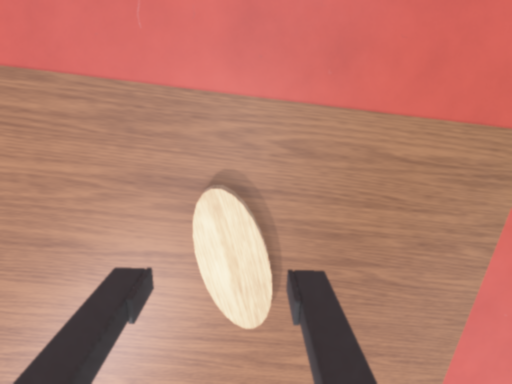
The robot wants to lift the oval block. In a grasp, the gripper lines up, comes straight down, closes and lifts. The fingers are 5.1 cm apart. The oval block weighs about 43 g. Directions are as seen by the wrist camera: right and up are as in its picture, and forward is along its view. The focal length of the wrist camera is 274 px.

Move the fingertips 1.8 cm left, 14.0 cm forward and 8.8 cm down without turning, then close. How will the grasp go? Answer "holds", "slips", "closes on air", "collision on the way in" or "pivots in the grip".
collision on the way in

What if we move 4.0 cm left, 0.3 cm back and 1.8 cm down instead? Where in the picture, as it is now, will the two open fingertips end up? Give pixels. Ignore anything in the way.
(42, 327) and (180, 328)

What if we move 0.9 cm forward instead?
(161, 270) and (284, 272)

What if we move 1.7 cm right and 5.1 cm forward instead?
(216, 249) and (305, 251)

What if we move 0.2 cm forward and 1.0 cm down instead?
(154, 302) and (286, 303)
